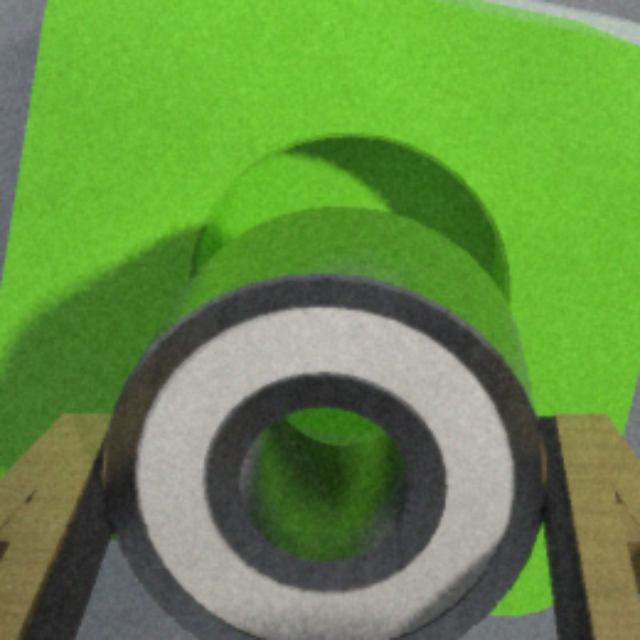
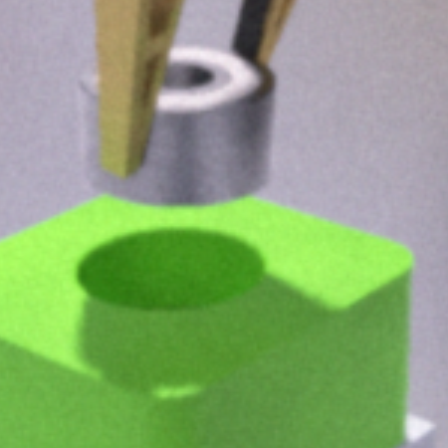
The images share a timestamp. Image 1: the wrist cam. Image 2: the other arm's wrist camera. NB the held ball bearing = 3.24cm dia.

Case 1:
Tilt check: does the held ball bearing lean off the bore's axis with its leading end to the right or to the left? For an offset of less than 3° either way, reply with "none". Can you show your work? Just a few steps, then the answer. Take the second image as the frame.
Leading end at [178, 168]
10 mm back along its center line: [178, 111]
If it were straight, that would be at [175, 111]
The difference has a component of 2.5 px to the right
At about 6.05 px/mm, that's 2.5 / 6.05 = 0.4 mm
Its tail end leans asin(0.4 / 10) = 2° that way, so its leading end points to the left
=> none
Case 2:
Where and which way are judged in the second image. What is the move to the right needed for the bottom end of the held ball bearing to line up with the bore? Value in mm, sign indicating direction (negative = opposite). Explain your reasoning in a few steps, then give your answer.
Leading end at [178, 168], bore at [170, 266]
Gap along the axis ≈ 18.3 mm
Pushed straight in, it lands at [182, 266]
Its miss has a component of 12.3 px to the right
Scale that way ≈ 5.72 px/mm
Offset = 12.3 / 5.72 = 2.2 mm
=> -2.2
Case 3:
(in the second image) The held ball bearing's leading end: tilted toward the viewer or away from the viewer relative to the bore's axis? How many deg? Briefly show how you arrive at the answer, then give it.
If it were straight, the held ball bearing would be seen about 68° from end-on
It's seen about 67° from end-on
Its tail end leans 68 - 67 = 1° toward the viewer, so its leading end points away from the viewer
=> 1° away
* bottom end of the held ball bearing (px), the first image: [343, 382]
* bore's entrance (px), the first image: [350, 290]
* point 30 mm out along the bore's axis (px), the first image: [319, 421]
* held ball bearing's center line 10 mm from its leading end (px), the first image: [332, 442]
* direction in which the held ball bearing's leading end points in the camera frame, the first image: [0.00, -0.19, 0.98]
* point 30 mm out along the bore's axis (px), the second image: [161, 101]
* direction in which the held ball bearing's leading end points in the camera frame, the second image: [-0.02, 0.84, 0.55]
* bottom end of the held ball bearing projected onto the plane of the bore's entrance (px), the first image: [357, 309]
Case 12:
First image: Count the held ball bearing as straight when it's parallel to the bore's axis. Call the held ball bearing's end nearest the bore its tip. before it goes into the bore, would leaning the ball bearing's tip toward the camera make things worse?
yes
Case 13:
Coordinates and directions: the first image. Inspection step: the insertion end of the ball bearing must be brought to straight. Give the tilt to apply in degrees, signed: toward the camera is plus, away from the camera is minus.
-3°
